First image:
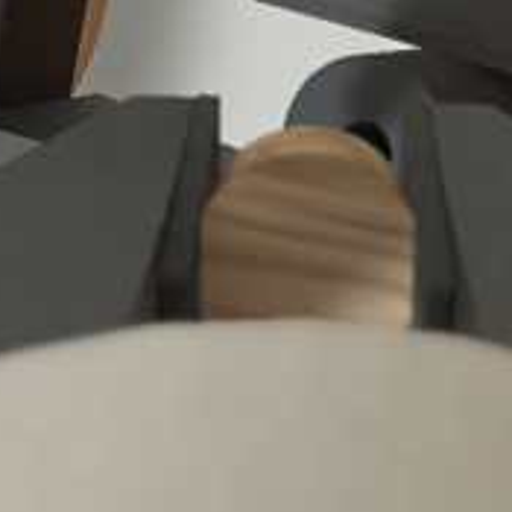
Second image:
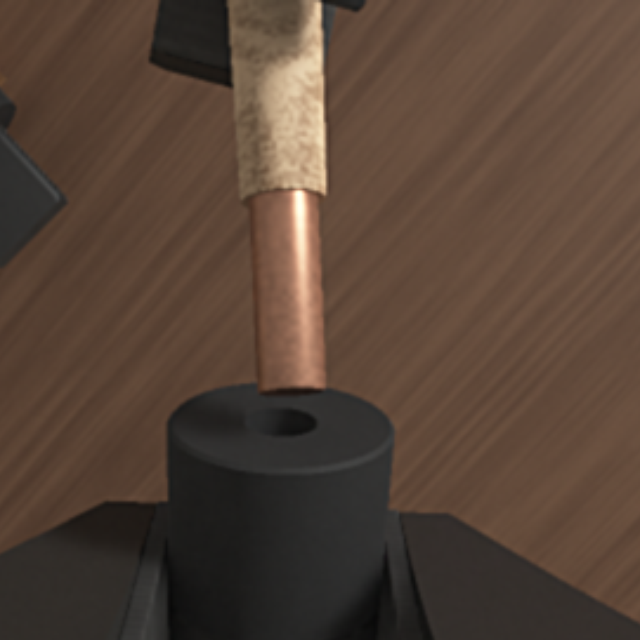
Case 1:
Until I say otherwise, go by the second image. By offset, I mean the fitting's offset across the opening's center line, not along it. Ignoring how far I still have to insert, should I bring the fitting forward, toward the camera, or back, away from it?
I should bring it back.
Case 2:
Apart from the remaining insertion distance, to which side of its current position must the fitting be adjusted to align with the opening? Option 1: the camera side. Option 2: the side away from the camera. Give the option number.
2
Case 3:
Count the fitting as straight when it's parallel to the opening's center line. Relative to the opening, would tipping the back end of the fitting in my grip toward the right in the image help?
Yes
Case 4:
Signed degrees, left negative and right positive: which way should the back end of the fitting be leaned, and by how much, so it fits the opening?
+5°
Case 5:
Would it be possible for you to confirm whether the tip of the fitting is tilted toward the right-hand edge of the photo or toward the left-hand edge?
It is tilted toward the right-hand edge.
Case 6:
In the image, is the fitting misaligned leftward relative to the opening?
No
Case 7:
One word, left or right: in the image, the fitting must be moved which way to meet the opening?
left
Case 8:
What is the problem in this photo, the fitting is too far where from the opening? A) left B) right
B
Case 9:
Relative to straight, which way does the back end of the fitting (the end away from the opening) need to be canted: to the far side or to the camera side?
Camera side
